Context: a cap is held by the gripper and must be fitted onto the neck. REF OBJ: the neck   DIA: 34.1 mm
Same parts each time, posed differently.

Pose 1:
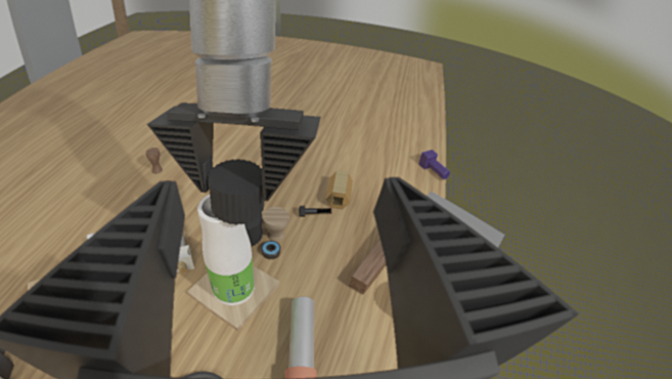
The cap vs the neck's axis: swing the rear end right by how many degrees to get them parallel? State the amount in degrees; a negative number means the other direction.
-3
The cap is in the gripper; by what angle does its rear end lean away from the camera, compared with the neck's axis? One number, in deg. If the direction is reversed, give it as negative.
-1
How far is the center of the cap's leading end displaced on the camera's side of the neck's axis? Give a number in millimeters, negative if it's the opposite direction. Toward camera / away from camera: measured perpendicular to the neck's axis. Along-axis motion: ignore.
4.6
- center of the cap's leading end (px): (237, 205)
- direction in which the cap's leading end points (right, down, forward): [-0.01, 0.75, 0.66]

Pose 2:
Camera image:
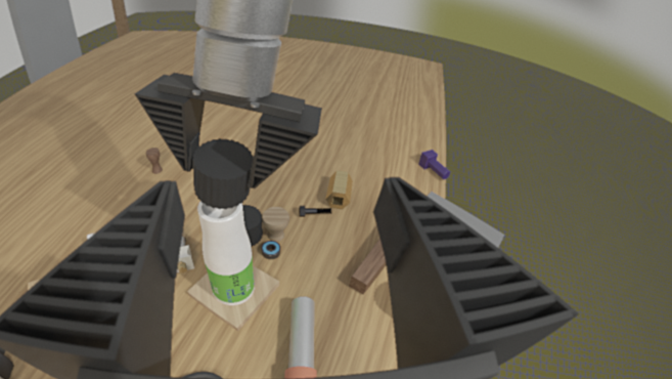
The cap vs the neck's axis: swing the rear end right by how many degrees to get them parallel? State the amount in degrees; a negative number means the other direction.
-7
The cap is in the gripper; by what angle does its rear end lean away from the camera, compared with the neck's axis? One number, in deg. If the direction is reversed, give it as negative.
-8
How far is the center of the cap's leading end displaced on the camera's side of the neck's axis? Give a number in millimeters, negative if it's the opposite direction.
5.3
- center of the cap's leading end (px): (221, 187)
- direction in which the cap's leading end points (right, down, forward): [-0.10, 0.68, 0.73]

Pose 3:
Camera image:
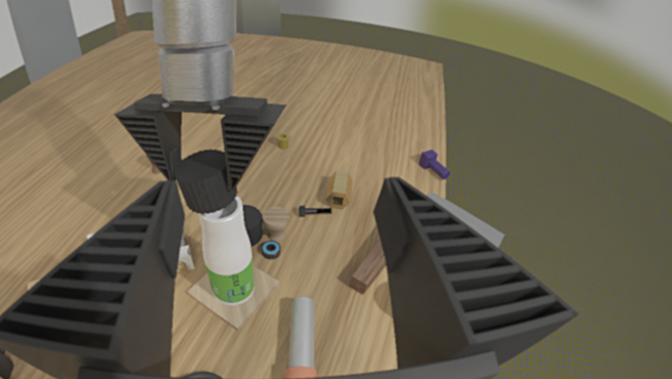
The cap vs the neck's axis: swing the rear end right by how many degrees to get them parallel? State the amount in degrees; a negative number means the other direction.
8
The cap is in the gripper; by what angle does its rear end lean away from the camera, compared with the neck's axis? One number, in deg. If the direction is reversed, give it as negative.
4
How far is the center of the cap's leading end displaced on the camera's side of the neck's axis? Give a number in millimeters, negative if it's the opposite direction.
-2.2
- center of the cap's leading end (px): (211, 195)
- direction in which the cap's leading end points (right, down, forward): [0.19, 0.77, 0.61]

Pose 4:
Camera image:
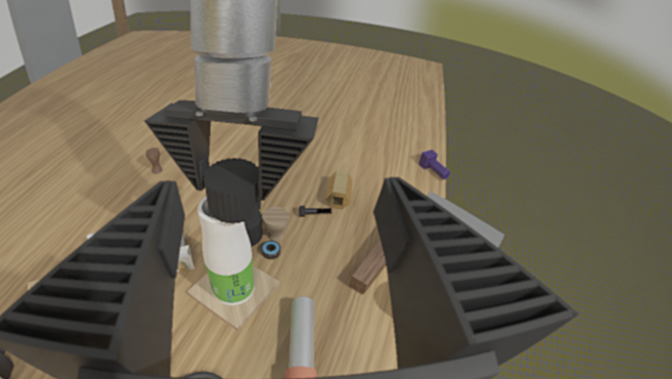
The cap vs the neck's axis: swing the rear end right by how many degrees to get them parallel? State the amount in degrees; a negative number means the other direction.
-2
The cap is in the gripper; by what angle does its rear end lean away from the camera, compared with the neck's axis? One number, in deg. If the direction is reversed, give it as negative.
-1
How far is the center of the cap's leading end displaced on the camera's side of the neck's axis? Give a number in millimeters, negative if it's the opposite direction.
4.5
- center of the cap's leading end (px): (234, 204)
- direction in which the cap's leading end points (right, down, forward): [0.02, 0.75, 0.66]

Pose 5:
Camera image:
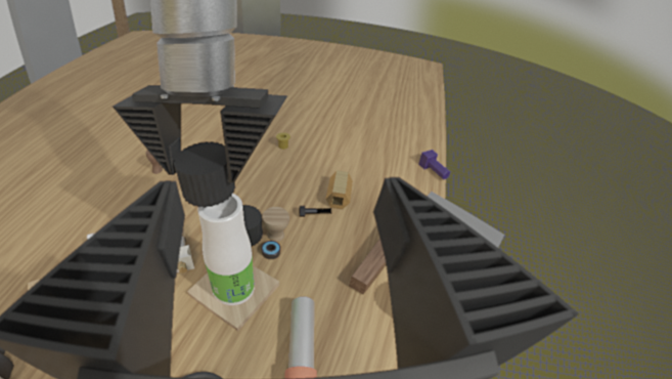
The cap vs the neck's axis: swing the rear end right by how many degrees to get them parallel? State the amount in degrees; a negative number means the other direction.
1
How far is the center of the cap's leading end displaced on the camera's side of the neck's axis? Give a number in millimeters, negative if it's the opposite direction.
-2.2
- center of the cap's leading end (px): (208, 188)
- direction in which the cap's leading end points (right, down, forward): [0.07, 0.76, 0.65]
